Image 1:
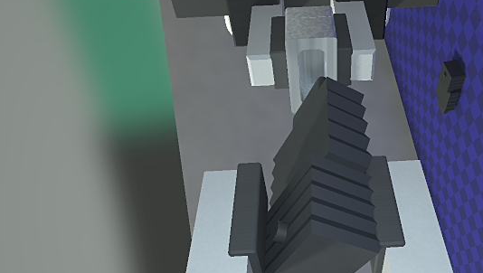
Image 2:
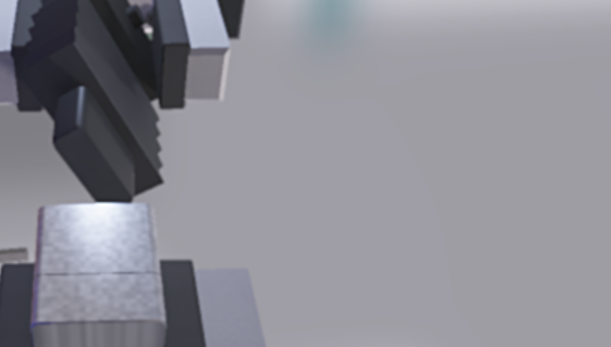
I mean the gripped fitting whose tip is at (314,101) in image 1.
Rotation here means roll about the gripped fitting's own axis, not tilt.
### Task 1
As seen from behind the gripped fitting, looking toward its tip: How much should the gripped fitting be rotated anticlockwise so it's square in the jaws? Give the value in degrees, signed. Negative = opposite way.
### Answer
31
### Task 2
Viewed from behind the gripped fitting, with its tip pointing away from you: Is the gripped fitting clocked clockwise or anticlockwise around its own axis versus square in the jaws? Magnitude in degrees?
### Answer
clockwise, 31 degrees
